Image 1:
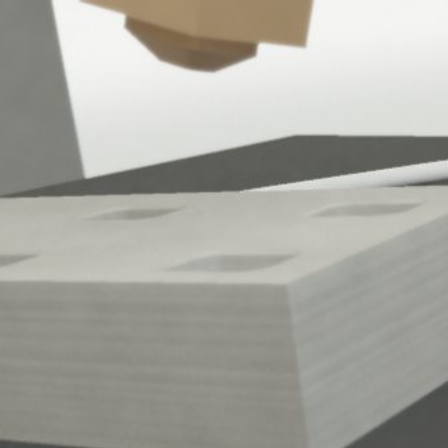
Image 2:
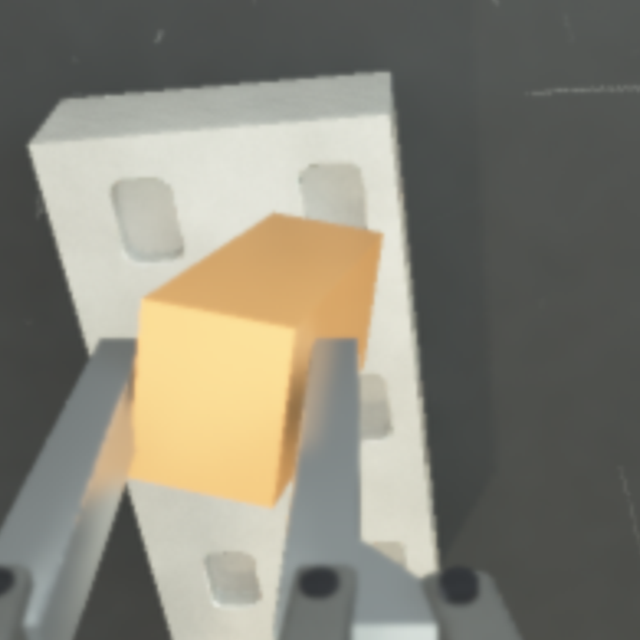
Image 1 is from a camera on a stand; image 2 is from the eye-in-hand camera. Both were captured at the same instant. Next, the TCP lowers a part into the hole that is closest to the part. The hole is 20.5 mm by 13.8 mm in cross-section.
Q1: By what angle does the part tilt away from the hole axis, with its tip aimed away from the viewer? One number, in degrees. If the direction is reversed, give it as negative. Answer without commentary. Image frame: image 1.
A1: +3.3

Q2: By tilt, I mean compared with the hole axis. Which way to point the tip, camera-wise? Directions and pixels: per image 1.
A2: Toward the camera.

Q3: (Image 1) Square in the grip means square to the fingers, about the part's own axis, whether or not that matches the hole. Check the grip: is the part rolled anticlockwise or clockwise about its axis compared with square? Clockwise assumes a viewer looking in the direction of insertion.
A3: Clockwise

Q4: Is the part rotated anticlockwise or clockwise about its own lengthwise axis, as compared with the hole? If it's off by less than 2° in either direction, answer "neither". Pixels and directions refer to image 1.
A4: Clockwise

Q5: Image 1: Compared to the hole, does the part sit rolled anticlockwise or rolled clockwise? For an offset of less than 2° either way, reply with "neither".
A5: Clockwise

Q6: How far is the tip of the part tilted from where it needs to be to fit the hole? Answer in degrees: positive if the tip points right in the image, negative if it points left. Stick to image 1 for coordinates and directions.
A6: -17.1°

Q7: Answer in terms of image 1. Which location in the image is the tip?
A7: [186, 67]

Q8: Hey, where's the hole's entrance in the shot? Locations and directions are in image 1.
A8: [229, 260]

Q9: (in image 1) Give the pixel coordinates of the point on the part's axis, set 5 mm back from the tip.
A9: [191, 33]

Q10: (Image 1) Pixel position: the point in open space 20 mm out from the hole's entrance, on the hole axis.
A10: [210, 132]

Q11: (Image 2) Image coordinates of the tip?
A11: [326, 283]

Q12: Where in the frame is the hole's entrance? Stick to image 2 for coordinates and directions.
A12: [333, 208]

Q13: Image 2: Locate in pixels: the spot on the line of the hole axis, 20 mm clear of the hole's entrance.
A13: [328, 249]

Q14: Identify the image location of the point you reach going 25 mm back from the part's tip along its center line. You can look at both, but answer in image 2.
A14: [295, 315]

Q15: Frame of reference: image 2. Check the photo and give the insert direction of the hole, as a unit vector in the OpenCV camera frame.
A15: [0.00, -0.56, 0.83]

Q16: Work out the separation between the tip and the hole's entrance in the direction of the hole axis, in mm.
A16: 30

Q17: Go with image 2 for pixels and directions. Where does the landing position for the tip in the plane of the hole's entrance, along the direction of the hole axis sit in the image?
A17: [334, 218]

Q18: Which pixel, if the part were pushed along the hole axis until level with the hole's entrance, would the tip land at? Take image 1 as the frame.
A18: [216, 260]

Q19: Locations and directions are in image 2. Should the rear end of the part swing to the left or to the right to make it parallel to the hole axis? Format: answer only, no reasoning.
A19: Right

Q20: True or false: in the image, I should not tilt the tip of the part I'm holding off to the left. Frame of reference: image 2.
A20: False

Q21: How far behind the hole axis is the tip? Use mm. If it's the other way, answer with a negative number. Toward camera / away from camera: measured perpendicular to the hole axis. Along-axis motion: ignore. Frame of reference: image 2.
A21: +3

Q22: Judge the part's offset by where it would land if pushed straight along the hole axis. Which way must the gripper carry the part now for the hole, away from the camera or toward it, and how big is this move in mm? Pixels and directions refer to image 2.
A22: Toward the camera, 3 mm.

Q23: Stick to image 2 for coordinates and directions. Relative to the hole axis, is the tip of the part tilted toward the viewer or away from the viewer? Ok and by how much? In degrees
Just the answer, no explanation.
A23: 13.3° away

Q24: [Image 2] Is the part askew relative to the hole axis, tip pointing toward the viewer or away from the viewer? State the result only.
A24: Away
